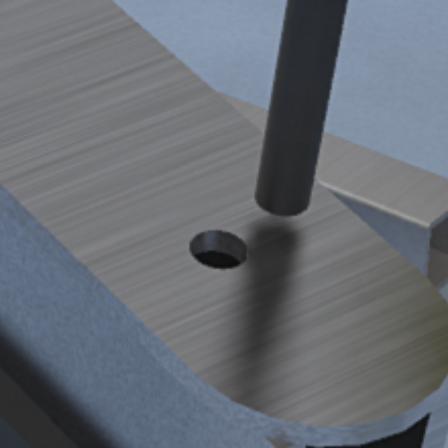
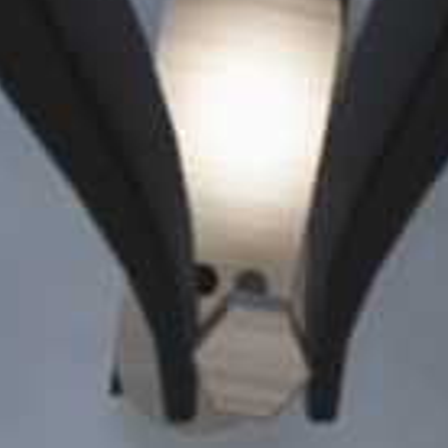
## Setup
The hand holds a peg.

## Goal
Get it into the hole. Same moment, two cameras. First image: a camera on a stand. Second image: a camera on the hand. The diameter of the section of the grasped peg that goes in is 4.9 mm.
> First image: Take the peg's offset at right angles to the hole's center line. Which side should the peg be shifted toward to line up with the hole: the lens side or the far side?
the lens side
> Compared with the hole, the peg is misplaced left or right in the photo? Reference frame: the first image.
Right
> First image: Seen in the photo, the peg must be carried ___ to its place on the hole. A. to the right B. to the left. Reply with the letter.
B
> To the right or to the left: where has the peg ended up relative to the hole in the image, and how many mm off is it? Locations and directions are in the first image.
To the right, 4.6 mm
